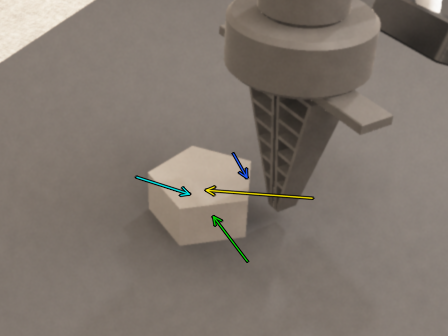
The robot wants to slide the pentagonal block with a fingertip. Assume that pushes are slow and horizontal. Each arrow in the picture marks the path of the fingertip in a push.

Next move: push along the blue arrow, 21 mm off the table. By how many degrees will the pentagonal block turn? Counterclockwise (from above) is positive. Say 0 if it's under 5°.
-27
